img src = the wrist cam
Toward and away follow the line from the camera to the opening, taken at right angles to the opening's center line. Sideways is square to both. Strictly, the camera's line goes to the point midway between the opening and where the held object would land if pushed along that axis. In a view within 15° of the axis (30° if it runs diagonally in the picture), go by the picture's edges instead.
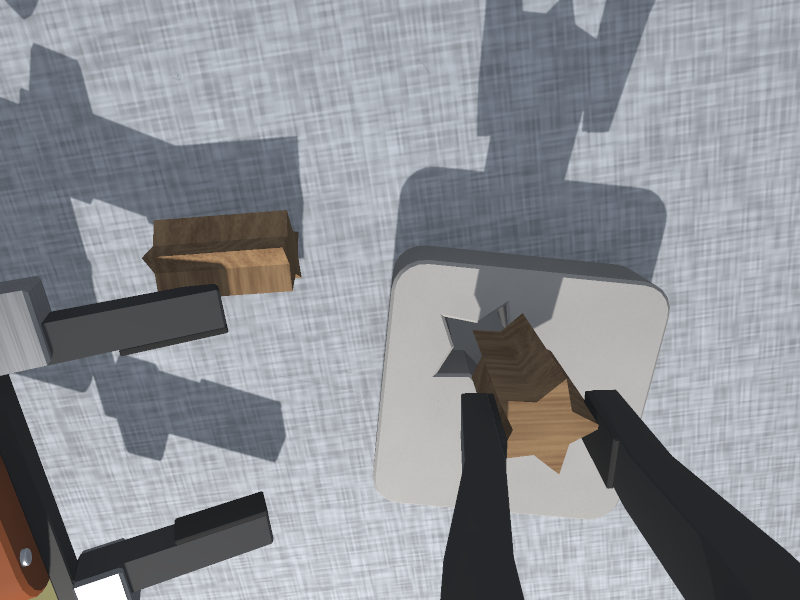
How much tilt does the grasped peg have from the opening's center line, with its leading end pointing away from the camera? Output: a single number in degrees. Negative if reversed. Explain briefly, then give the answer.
If it were straight, the grasped peg would be seen about 26° from end-on
It's seen about 27° from end-on
Its back end leans 27 - 26 = 1° further from the camera, so its leading end points nearer to the camera
=> -1

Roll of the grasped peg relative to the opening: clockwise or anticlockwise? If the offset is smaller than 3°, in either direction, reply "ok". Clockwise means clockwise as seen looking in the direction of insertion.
Anticlockwise

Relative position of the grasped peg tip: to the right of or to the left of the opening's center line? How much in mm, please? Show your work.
Leading end at (507, 352), opening at (482, 350)
Gap along the axis ≈ 7.4 mm
Pushed straight in, it lands at (503, 343)
Its miss has a component of 21.5 px to the right
Scale that way ≈ 3.02 px/mm
Offset = 21.5 / 3.02 = 7.1 mm
=> Right, 7.1 mm
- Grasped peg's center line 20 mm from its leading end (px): (521, 381)
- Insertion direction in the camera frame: [0.01, -0.30, 0.95]
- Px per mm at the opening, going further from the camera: 2.7
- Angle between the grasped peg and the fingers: 3°
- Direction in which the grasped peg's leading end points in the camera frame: [-0.02, -0.32, 0.95]
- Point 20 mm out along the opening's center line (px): (492, 376)
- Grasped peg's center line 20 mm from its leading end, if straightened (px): (520, 380)
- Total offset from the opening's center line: 7.1 mm
